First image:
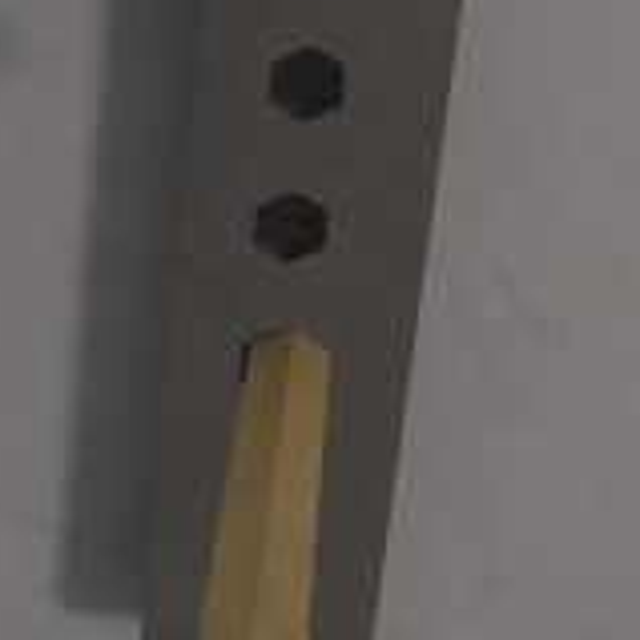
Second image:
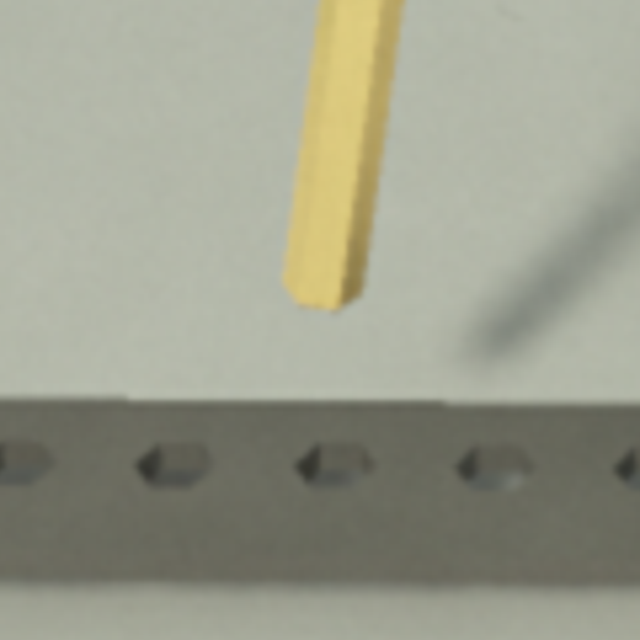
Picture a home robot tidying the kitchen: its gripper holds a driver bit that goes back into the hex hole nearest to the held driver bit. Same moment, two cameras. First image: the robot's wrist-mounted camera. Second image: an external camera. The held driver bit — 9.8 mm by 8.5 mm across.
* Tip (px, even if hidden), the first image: [288, 367]
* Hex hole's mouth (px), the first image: [290, 227]
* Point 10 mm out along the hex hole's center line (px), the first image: [290, 276]
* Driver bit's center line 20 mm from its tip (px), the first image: [274, 473]
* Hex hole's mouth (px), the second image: [335, 465]
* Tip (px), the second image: [322, 293]
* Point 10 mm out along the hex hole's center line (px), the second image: [330, 401]
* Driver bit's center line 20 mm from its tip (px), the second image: [341, 151]
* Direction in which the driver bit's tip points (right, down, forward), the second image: [-0.19, 0.87, 0.45]
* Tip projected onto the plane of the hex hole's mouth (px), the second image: [336, 465]
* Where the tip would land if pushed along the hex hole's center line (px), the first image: [290, 226]
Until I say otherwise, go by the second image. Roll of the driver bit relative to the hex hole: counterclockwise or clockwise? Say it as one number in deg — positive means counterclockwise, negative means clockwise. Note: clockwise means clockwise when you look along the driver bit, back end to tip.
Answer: -1
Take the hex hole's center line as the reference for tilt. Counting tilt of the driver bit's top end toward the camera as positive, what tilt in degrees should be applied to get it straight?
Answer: 3°
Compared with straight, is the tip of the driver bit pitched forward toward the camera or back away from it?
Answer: The tip is pitched forward toward the camera.
